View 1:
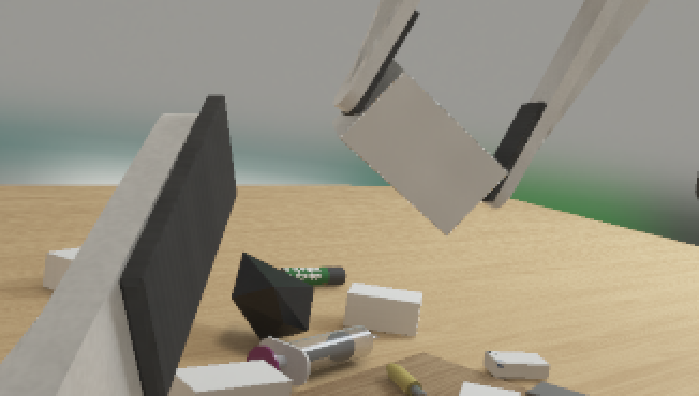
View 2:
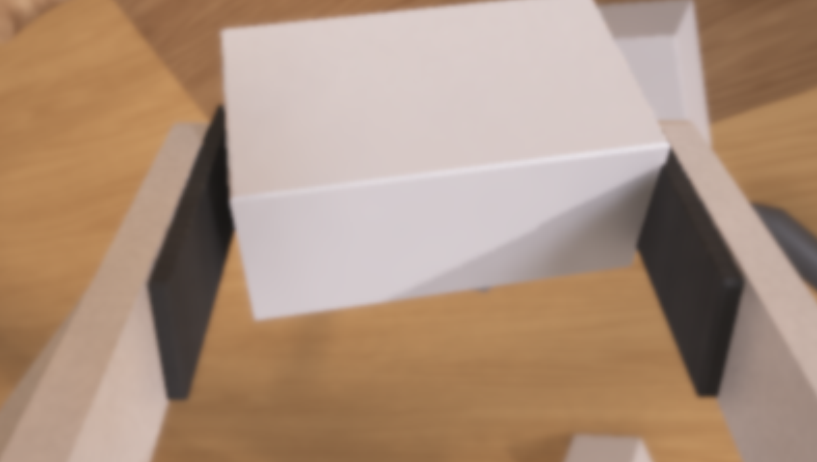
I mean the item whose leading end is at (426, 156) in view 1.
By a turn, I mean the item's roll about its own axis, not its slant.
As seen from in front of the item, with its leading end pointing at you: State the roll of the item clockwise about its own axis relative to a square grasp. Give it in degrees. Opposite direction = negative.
+10
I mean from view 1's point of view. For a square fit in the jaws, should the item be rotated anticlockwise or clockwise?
anticlockwise
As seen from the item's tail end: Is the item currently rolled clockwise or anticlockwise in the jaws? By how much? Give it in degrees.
anticlockwise, 10°
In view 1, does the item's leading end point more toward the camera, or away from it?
toward
